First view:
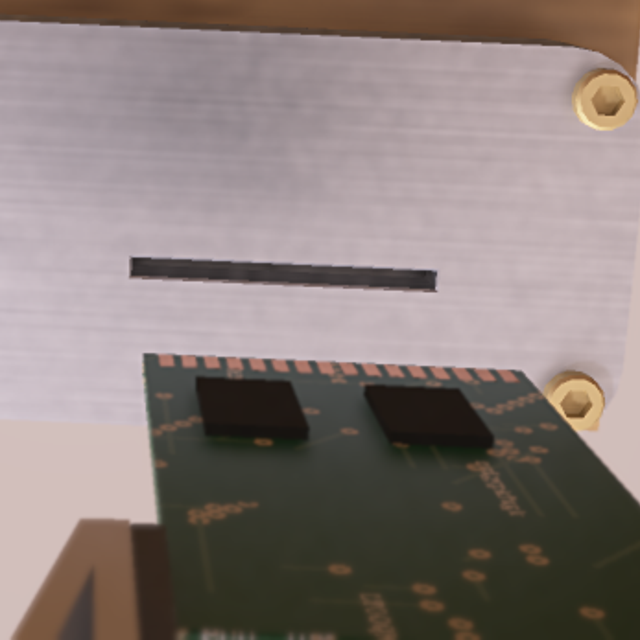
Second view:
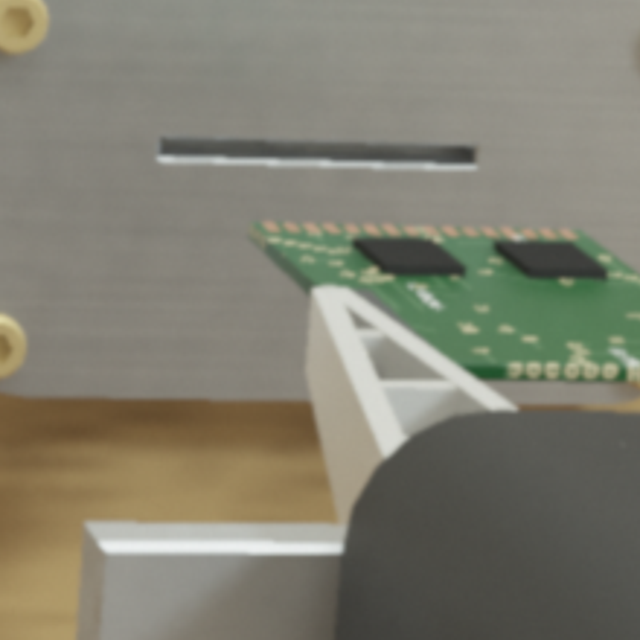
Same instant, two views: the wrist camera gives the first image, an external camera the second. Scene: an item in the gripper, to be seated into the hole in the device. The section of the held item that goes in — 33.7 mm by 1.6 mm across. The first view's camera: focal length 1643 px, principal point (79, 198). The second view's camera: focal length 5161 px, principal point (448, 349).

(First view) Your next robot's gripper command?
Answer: It's lined up and straight, so guide it straight in.
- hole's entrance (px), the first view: (284, 273)
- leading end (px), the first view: (331, 369)
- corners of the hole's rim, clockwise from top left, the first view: (132, 257), (437, 271), (436, 290), (131, 276)
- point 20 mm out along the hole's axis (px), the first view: (307, 318)
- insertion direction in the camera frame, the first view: [0.01, -0.18, 0.98]
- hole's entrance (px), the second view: (319, 152)
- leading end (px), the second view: (415, 233)
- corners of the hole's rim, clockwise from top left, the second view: (160, 137), (477, 147), (475, 166), (159, 157)
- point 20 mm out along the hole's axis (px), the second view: (367, 193)
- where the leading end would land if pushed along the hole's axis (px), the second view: (321, 152)
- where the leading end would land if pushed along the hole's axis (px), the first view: (282, 273)
